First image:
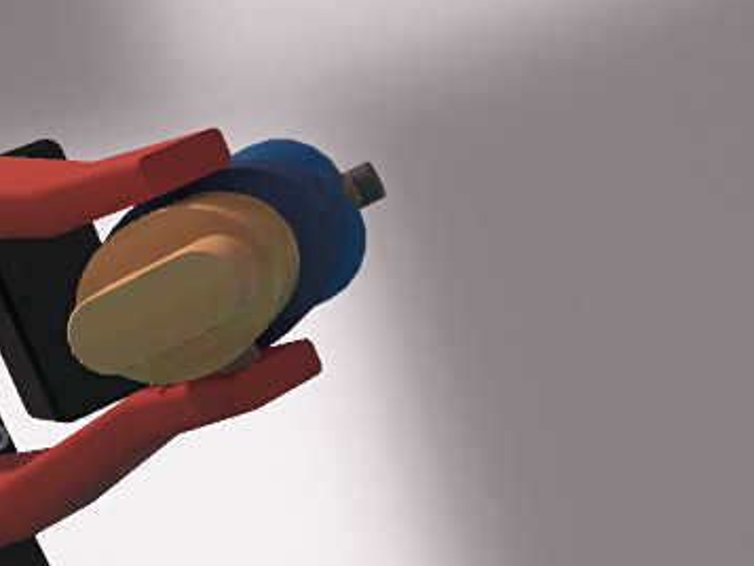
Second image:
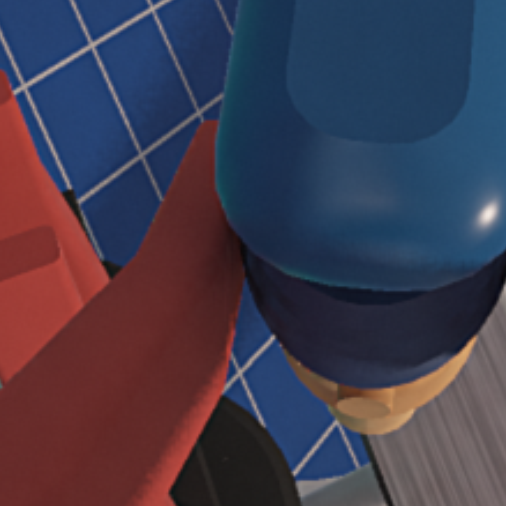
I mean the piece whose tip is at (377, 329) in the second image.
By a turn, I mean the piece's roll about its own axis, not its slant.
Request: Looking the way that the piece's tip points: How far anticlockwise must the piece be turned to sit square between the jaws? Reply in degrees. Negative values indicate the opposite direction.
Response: 4

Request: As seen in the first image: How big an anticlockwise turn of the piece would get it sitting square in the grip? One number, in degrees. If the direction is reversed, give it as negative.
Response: -4

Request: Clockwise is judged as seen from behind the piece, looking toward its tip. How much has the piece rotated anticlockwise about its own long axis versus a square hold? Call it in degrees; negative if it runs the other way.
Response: -4
